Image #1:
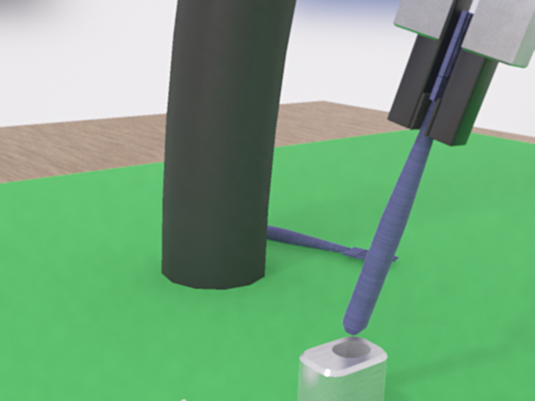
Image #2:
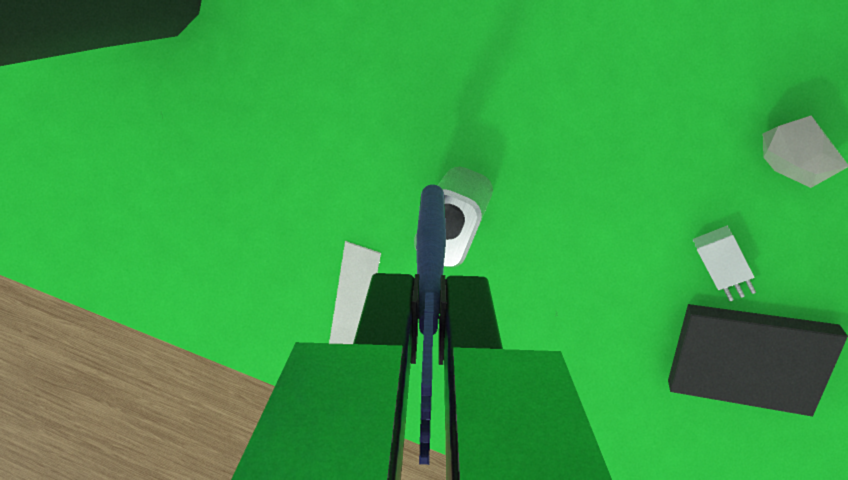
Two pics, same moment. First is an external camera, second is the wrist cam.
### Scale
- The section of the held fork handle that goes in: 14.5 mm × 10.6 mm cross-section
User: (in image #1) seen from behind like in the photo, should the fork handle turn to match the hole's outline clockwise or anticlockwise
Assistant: clockwise
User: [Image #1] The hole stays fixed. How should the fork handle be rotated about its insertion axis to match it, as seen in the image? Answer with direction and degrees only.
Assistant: clockwise 17.3 degrees
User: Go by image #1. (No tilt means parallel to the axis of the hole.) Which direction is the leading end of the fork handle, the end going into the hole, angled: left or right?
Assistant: left
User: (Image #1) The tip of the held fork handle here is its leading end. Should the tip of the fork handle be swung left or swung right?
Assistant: It should be swung right.
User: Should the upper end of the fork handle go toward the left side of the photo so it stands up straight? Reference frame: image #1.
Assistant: Yes
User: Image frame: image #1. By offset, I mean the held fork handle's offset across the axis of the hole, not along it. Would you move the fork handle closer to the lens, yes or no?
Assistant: Yes
